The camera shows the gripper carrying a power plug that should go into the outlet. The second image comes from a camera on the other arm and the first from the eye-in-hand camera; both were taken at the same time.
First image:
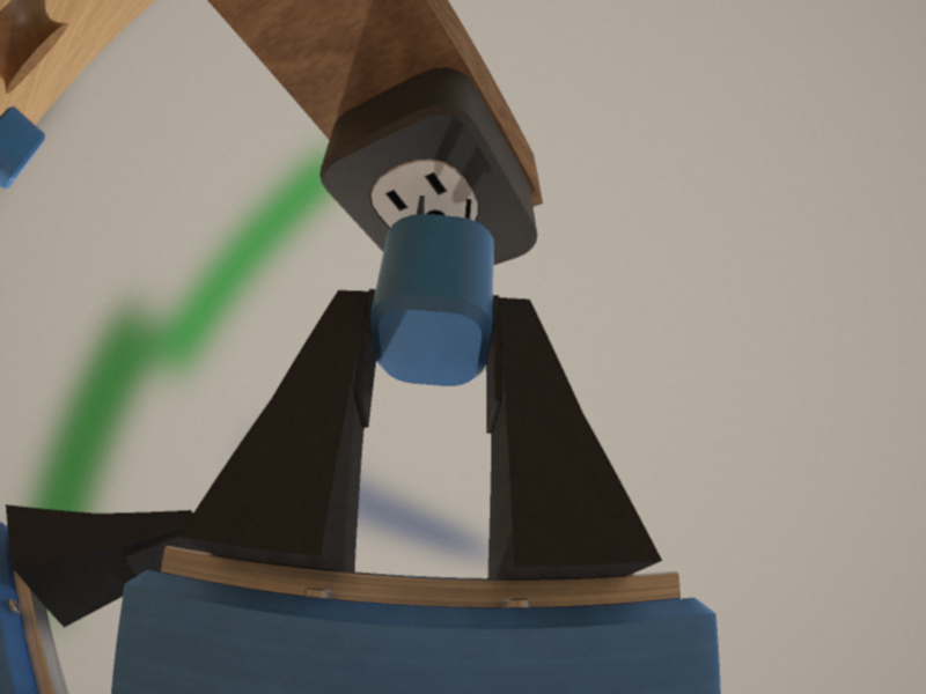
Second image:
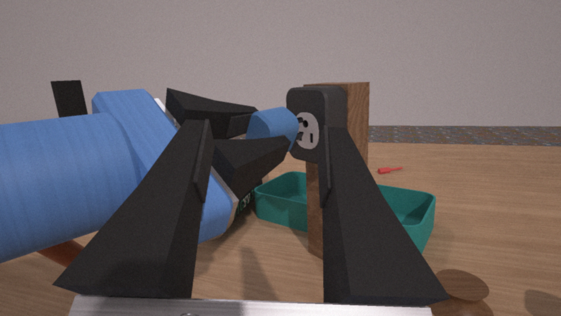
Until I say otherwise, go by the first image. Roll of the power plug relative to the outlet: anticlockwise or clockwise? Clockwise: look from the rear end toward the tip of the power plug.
clockwise
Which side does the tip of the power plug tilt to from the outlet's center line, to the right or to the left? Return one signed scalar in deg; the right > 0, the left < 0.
4
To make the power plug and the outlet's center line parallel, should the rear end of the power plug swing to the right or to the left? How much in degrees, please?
right, 4 degrees
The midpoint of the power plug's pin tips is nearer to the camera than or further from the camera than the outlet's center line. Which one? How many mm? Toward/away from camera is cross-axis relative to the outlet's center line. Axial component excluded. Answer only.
further, 2 mm
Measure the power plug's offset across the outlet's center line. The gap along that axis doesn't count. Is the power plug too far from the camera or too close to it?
Too far from the camera, by 2 mm.
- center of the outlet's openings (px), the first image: (425, 204)
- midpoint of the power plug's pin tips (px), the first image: (444, 218)
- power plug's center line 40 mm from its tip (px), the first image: (431, 332)
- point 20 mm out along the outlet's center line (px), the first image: (422, 254)
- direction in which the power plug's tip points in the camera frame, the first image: [0.06, -0.83, 0.55]
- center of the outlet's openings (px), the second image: (305, 130)
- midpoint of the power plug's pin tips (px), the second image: (299, 125)
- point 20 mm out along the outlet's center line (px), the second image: (287, 135)
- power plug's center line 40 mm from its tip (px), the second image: (262, 135)
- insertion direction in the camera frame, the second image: [0.75, -0.21, 0.63]
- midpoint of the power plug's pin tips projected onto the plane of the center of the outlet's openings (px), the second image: (302, 124)
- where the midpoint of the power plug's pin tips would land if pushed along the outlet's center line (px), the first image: (444, 210)
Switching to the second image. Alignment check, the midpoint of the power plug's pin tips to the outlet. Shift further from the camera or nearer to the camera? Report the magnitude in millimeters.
nearer, 3 mm
